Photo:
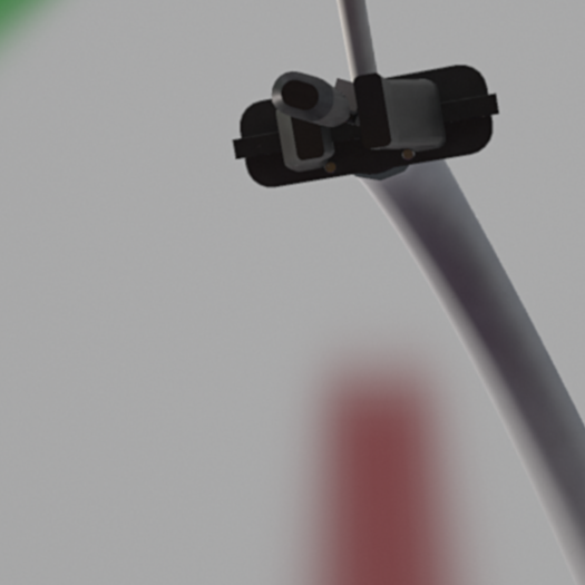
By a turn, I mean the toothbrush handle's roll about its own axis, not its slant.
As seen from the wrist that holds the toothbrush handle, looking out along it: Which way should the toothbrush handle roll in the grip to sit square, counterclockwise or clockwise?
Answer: clockwise
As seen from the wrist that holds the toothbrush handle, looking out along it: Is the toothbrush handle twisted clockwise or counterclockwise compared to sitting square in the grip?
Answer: counterclockwise
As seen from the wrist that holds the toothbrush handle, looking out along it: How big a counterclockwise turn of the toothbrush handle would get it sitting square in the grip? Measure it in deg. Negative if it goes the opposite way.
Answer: -26
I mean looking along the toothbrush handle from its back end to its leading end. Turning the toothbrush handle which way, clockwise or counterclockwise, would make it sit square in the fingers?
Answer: clockwise
